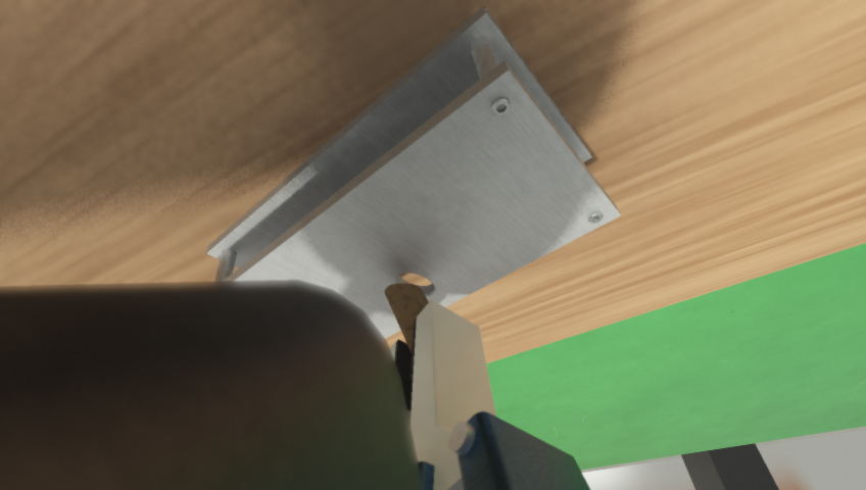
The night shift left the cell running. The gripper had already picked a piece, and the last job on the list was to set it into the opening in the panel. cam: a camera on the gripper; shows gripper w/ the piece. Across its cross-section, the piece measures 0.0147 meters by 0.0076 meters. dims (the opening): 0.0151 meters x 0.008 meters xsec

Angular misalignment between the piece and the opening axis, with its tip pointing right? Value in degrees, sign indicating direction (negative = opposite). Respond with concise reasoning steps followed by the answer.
Tip at (403, 290)
10 mm back along its center line: (415, 315)
If it were straight, that would be at (405, 319)
The difference has a component of 10.3 px right
At about 3.42 px/mm, that's 10.3 / 3.42 = 3.0 mm
Its back end leans asin(3.0 / 10) = 17° that way, so its tip points left
Answer: -17
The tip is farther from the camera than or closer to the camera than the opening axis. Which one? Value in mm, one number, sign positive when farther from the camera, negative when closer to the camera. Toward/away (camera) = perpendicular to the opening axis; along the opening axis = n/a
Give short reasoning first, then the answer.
Tip at (403, 290), opening at (416, 285)
Gap along the axis ≈ 3.4 mm
Pushed straight in, it lands at (403, 281)
Its miss has a component of 4.3 px closer to the camera
Scale that way ≈ 1.82 px/mm
Offset = 4.3 / 1.82 = 2.4 mm
Answer: -2.4
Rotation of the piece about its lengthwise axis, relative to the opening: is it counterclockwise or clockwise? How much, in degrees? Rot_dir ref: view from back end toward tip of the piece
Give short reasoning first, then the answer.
Across its tip, its midline runs from (398, 297) to (409, 283)
Matched to the opening, that would run from (396, 297) to (410, 284)
So it's rolled about 10° counterclockwise
Answer: Counterclockwise, 10 degrees
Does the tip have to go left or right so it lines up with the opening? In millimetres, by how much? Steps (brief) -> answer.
Tip at (403, 290), opening at (416, 285)
Gap along the axis ≈ 3.4 mm
Pushed straight in, it lands at (403, 281)
Its miss has a component of 13.0 px left
Scale that way ≈ 3.19 px/mm
Offset = 13.0 / 3.19 = 4.1 mm
Answer: Right, 4.1 mm
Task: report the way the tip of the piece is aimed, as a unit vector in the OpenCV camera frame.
[-0.39, -0.66, 0.64]
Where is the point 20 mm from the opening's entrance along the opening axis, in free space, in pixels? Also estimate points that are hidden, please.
(421, 342)
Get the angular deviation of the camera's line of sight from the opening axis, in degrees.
55 degrees
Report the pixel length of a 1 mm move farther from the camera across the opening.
1.8
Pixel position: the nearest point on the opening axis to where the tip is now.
(417, 294)
